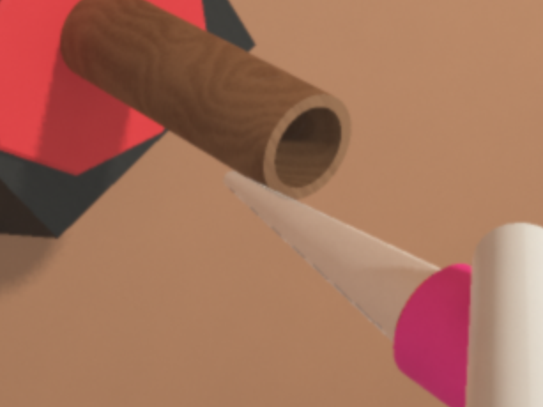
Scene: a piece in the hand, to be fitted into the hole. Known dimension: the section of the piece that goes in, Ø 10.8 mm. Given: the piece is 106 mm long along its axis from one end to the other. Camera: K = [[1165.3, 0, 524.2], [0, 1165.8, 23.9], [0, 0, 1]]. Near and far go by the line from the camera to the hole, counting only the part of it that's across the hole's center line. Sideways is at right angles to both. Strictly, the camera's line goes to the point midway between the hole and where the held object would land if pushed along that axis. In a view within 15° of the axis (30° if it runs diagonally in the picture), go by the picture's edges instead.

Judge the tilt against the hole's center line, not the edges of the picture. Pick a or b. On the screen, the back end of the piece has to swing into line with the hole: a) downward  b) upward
b

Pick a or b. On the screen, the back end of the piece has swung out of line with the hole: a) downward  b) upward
a

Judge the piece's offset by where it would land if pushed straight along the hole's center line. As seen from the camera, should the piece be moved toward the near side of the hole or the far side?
far

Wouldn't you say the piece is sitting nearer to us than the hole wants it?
Yes

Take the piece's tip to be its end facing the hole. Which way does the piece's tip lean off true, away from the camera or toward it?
Away

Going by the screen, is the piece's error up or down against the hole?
The error is down on the screen.
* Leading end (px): [229, 178]
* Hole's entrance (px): [308, 147]
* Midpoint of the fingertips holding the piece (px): [507, 354]
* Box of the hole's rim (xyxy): [274, 106, 341, 188]
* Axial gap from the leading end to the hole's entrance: 0.2 mm
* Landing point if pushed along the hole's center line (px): [228, 177]
